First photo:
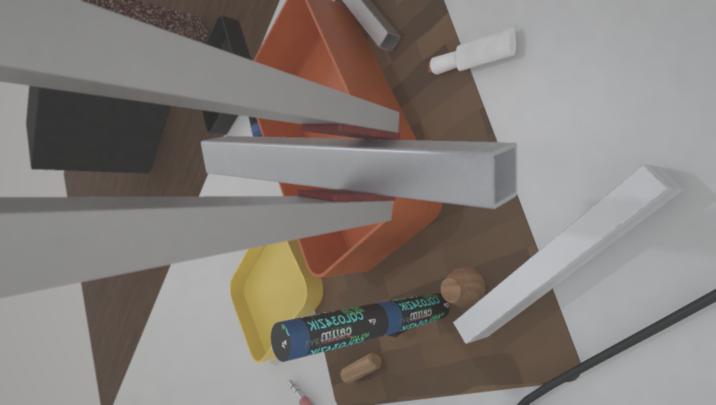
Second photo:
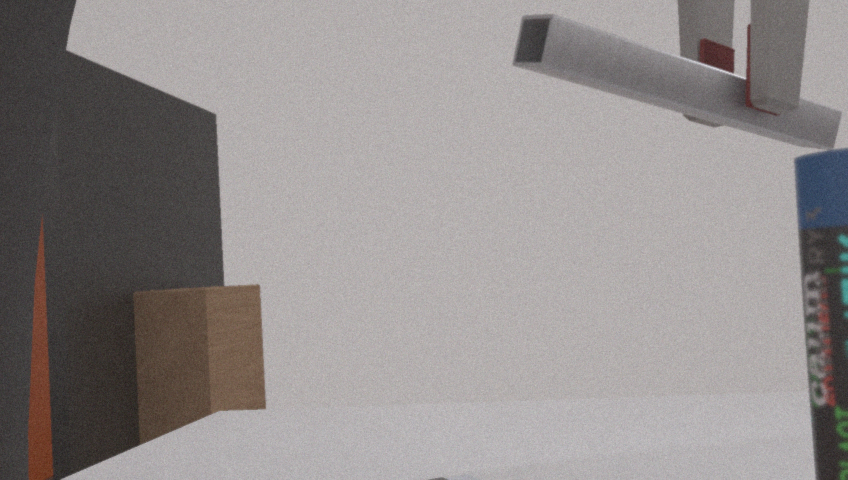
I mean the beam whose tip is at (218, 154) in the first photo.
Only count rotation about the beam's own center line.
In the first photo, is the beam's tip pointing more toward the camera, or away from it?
Away

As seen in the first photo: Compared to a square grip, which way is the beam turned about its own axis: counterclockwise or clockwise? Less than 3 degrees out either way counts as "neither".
Counterclockwise
